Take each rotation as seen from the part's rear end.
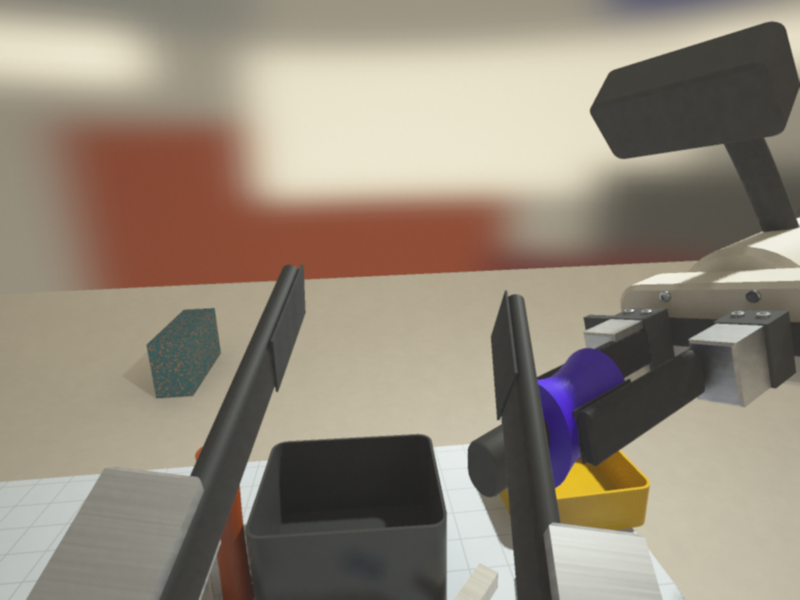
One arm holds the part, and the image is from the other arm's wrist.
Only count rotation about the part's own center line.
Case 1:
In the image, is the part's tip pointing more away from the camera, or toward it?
toward

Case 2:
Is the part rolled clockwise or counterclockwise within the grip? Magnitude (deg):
counterclockwise, 15.2 degrees
